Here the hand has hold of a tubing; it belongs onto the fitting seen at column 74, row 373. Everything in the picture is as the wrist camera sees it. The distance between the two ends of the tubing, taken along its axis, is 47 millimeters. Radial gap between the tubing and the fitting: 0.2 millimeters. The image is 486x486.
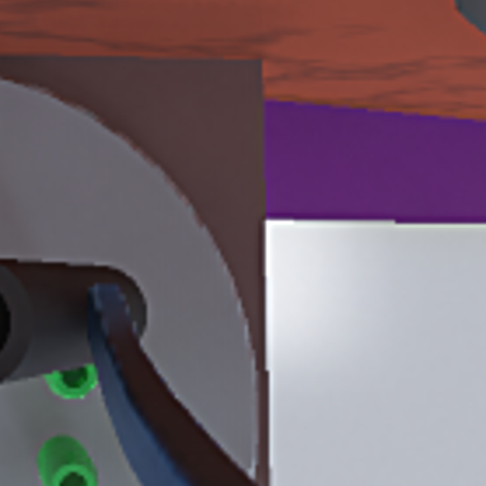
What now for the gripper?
Tilt the tubing's rear end 22 degrees right and 3 degrees down in the image, pivoting on its leading end. Shift the tubing 3.5 mm left and 7.9 mm down in the image. Then push it straight on.

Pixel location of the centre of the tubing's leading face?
x=102, y=313

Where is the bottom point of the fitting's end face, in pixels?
x=74, y=396

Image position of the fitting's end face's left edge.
x=52, y=373

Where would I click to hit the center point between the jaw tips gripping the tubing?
x=8, y=307

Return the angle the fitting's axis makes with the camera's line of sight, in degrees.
9 degrees

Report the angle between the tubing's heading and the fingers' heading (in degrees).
29 degrees

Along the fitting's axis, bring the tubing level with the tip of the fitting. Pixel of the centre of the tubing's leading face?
x=100, y=311

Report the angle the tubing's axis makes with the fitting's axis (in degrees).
22 degrees
